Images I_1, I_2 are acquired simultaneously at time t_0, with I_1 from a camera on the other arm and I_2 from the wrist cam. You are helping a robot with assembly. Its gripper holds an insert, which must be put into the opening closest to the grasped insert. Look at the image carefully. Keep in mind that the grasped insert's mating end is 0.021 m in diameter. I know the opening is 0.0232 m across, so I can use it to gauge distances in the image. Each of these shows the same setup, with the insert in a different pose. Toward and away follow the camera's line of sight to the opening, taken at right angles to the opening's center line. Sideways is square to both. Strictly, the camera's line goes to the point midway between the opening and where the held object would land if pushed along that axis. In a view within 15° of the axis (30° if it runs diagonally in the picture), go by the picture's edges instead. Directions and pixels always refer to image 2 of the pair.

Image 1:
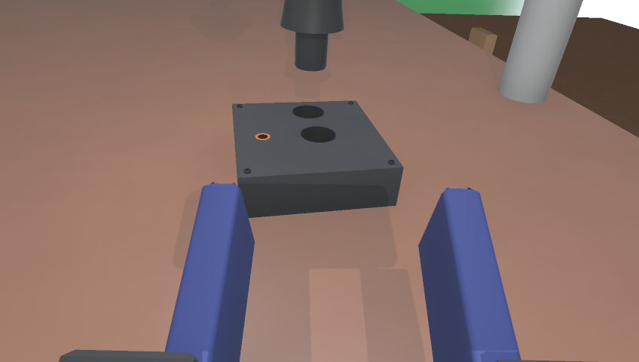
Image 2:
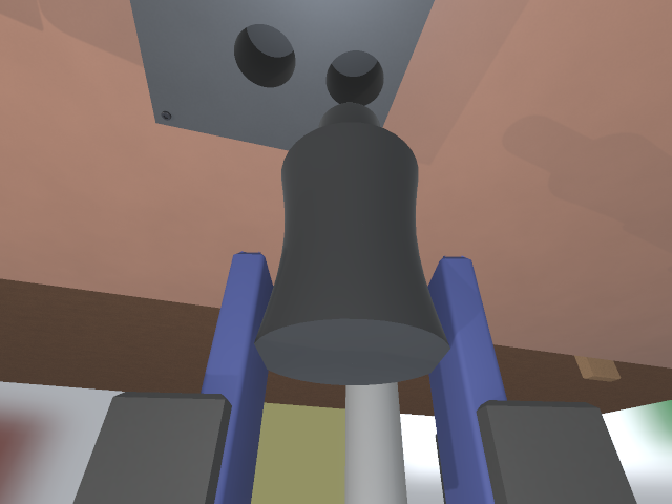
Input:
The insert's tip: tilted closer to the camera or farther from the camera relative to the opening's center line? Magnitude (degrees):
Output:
0 degrees
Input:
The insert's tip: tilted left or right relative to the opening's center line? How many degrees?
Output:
0 degrees
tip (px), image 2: [349, 129]
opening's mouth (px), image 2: [354, 81]
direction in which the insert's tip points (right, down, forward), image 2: [0.02, -0.81, 0.58]
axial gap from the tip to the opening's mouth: 33.6 mm

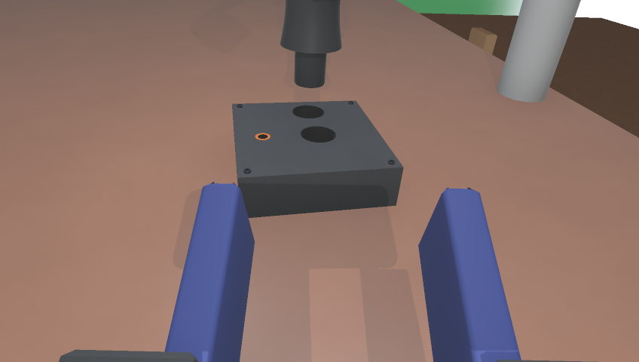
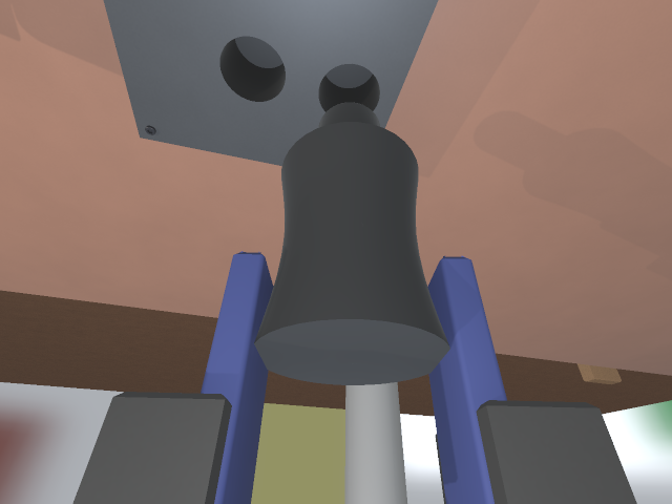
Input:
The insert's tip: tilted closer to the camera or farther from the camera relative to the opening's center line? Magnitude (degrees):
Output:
0 degrees
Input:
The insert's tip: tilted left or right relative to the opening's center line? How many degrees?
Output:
0 degrees
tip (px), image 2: [349, 129]
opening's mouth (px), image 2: [349, 95]
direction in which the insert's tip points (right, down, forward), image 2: [0.02, -0.81, 0.58]
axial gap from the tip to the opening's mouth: 21.3 mm

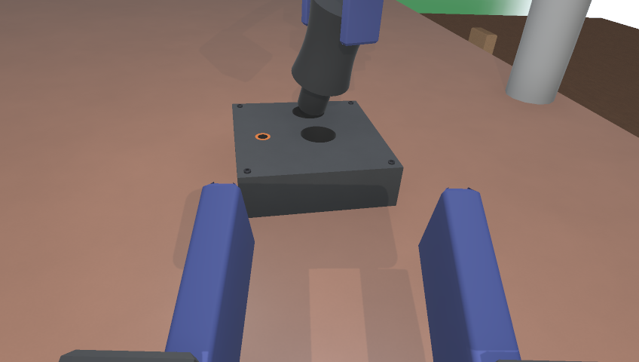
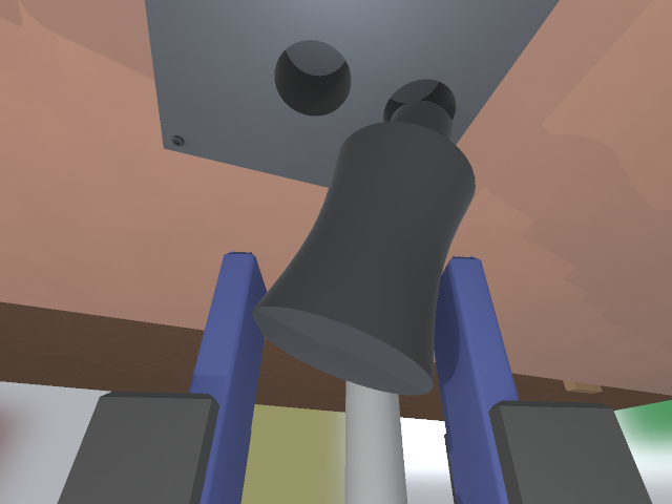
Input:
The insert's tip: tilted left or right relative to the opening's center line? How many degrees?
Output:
19 degrees right
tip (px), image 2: [421, 128]
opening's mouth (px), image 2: [419, 114]
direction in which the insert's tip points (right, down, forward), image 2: [0.35, -0.79, 0.50]
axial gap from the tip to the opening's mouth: 3.5 mm

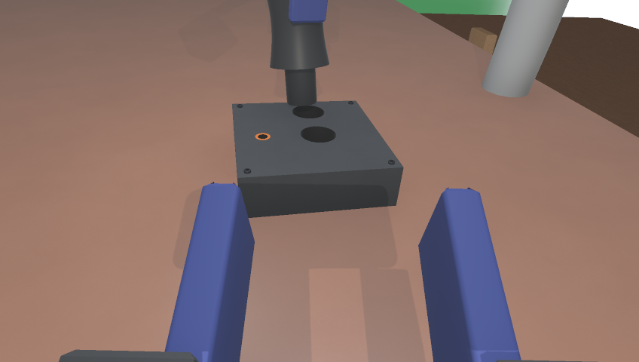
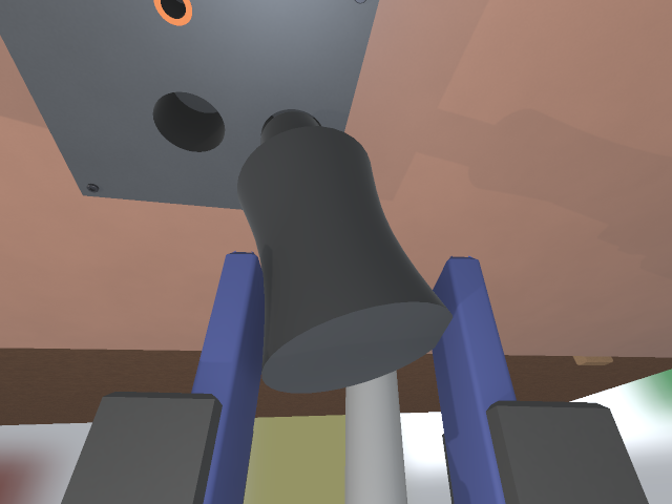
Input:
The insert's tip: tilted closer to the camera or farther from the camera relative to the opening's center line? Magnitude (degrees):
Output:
3 degrees farther
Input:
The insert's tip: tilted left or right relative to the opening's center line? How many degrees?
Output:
10 degrees left
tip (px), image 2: [291, 138]
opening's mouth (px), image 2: [293, 138]
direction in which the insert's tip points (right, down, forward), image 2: [-0.26, -0.76, 0.59]
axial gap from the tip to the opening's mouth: 7.5 mm

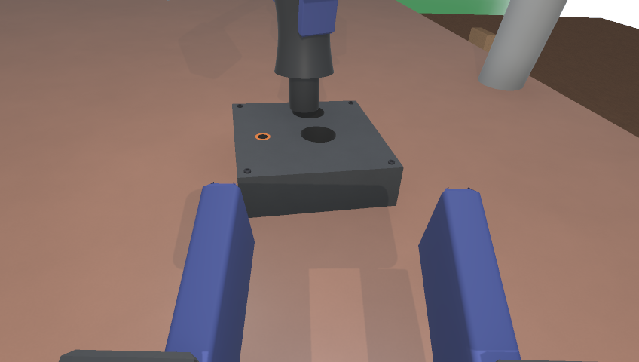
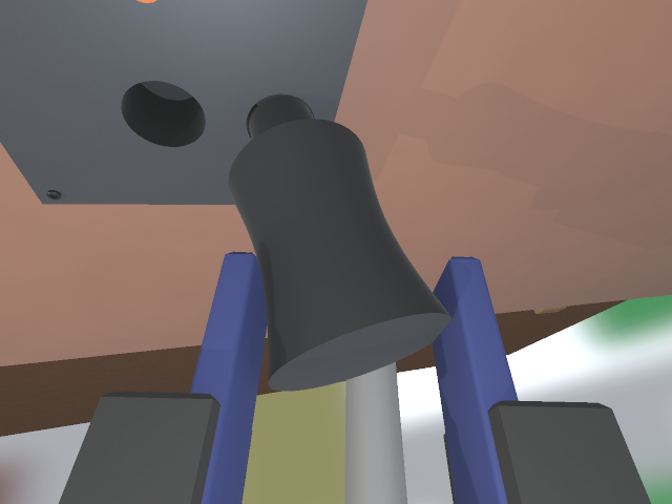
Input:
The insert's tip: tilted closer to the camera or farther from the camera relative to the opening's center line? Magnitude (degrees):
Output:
0 degrees
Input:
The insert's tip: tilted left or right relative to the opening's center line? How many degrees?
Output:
6 degrees left
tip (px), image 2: [281, 123]
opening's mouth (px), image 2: [281, 125]
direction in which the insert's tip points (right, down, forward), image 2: [-0.30, -0.82, 0.49]
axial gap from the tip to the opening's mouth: 3.2 mm

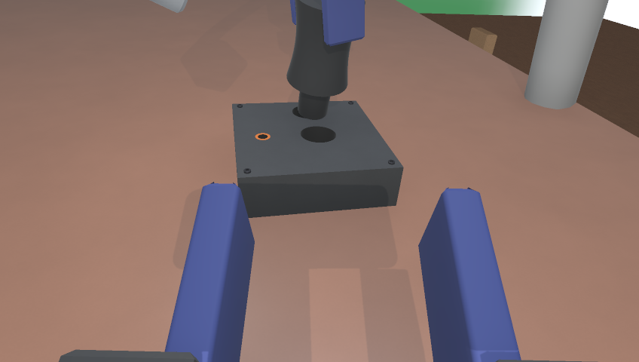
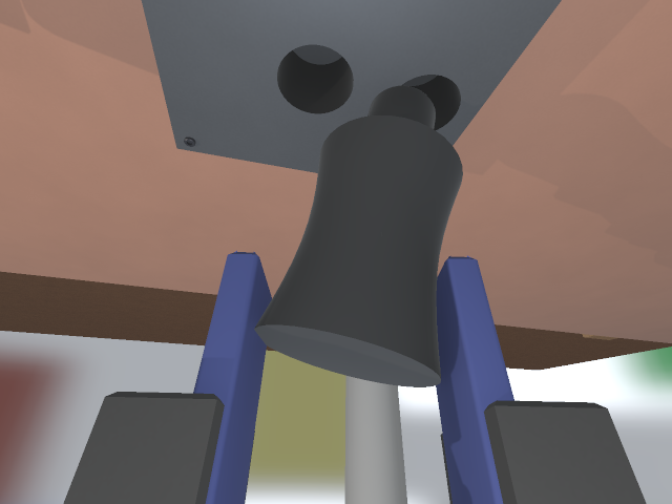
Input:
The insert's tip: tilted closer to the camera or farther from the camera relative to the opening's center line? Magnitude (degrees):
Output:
5 degrees farther
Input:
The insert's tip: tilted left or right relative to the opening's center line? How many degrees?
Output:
12 degrees right
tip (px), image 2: [402, 114]
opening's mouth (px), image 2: [423, 107]
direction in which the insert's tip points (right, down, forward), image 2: [0.25, -0.85, 0.46]
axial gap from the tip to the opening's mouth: 3.5 mm
